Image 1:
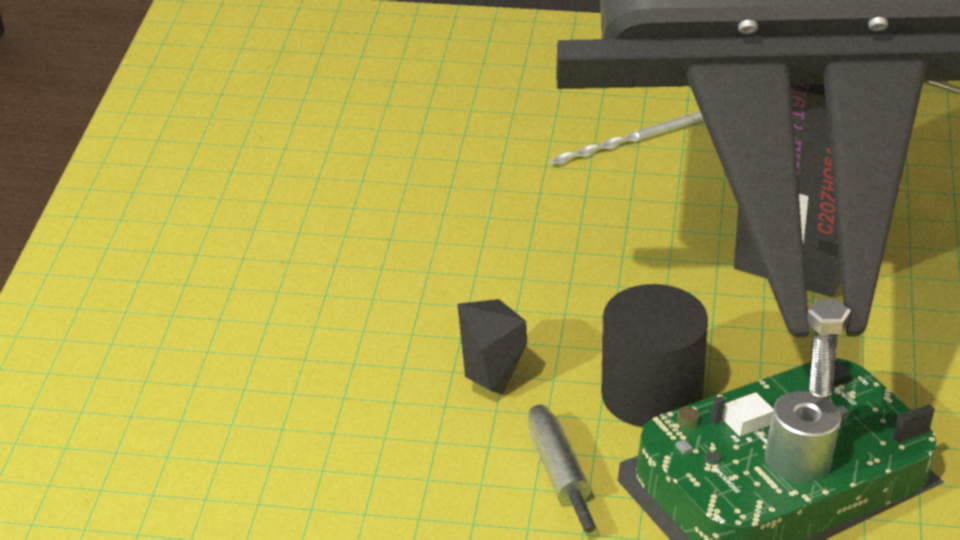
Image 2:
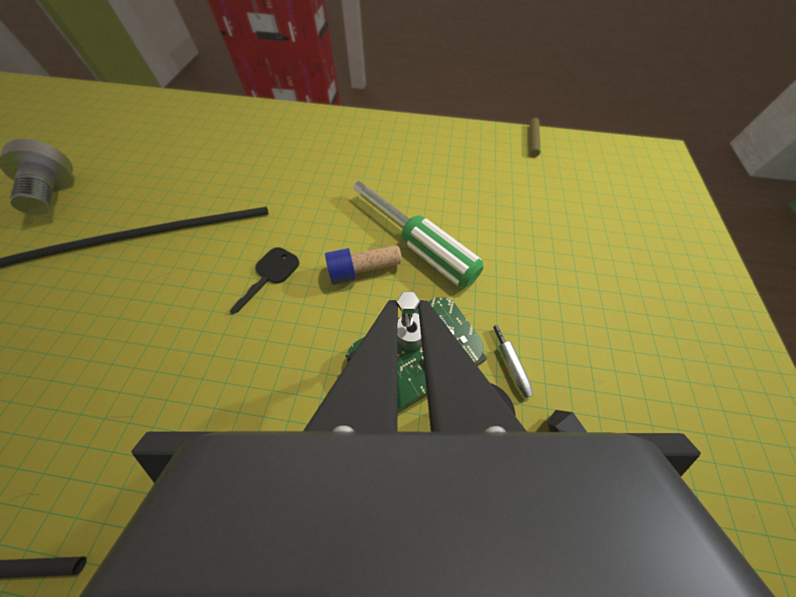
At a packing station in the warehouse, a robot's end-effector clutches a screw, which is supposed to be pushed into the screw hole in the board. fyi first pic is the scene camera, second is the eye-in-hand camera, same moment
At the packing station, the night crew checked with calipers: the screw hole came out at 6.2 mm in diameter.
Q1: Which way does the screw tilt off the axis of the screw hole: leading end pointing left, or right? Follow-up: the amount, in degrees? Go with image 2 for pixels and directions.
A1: Left, 4 degrees
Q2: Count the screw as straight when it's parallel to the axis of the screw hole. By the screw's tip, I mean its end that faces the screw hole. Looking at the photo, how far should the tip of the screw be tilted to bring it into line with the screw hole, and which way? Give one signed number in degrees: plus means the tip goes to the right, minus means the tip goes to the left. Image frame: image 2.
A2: 4°
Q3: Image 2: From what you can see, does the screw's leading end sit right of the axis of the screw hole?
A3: No
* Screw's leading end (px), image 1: x=820, y=390
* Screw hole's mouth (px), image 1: x=807, y=412
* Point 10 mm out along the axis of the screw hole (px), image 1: x=813, y=383
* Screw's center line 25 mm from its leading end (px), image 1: x=828, y=315
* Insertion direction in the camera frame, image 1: [-0.06, 0.80, 0.60]
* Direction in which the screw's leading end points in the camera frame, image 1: [0.02, 0.80, 0.60]
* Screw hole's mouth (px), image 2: x=411, y=326
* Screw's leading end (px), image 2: x=406, y=322
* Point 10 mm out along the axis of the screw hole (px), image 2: x=410, y=320
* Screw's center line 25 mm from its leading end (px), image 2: x=408, y=302
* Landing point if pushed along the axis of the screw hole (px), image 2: x=407, y=327
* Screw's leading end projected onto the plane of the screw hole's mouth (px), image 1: x=816, y=412
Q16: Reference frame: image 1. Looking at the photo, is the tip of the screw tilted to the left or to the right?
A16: To the right.
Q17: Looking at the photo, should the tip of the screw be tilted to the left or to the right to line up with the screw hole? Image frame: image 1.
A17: To the left.
